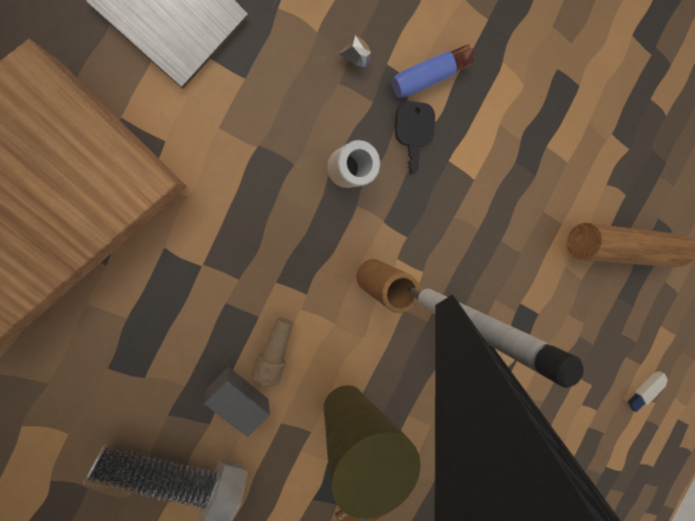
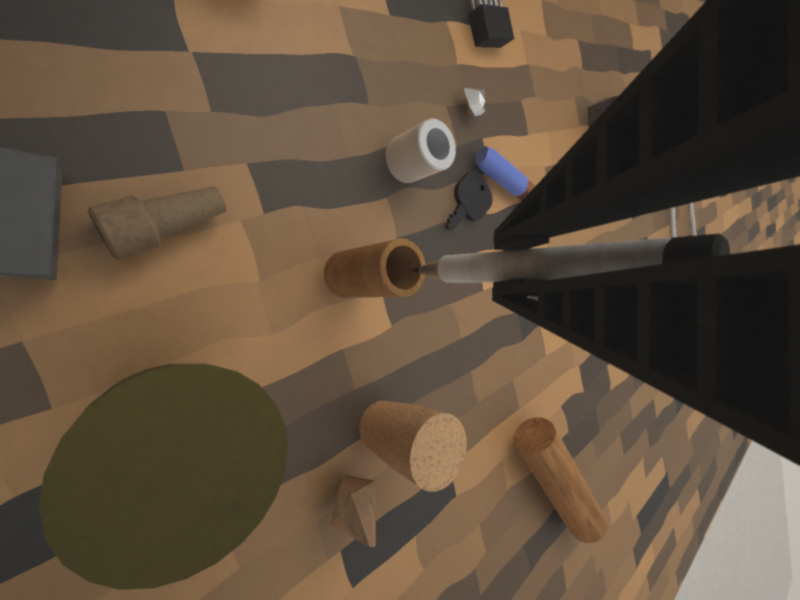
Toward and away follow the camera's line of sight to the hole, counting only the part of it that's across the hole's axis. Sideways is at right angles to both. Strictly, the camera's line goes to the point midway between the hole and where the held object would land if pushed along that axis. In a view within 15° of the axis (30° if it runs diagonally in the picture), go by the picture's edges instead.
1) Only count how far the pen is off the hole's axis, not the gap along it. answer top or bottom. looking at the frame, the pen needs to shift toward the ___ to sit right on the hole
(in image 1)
bottom
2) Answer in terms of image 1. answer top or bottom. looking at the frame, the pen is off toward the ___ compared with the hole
top
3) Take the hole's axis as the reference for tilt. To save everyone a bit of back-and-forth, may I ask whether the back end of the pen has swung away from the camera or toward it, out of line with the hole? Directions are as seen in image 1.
Away
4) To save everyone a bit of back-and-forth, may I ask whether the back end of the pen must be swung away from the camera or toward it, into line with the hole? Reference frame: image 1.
Toward
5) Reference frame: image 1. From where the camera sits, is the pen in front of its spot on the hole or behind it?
behind
